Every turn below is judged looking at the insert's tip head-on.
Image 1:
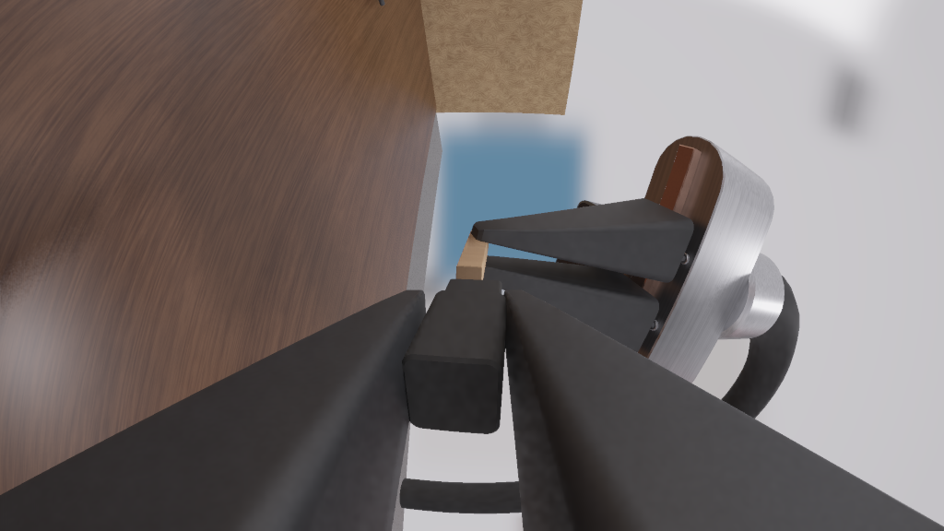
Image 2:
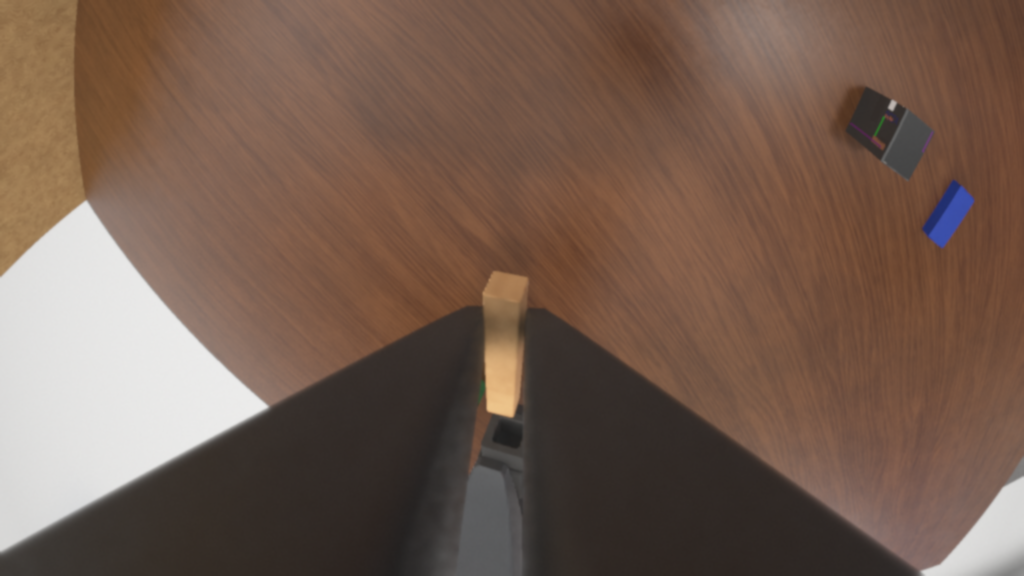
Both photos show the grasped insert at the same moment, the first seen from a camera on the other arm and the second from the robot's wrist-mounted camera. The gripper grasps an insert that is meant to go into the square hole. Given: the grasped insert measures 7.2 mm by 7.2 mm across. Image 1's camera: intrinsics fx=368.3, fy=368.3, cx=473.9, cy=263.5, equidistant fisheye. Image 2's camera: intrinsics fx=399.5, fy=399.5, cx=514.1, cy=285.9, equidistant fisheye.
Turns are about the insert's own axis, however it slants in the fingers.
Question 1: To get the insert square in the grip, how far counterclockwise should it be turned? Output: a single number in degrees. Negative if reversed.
-13.2
